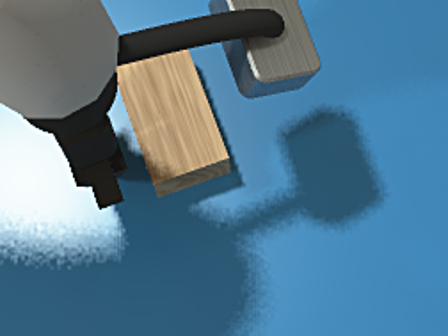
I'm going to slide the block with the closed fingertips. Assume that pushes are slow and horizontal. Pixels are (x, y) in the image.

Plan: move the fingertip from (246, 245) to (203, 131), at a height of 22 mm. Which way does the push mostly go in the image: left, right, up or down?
up

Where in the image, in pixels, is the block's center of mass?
(171, 119)

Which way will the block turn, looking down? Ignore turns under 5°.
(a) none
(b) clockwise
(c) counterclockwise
c
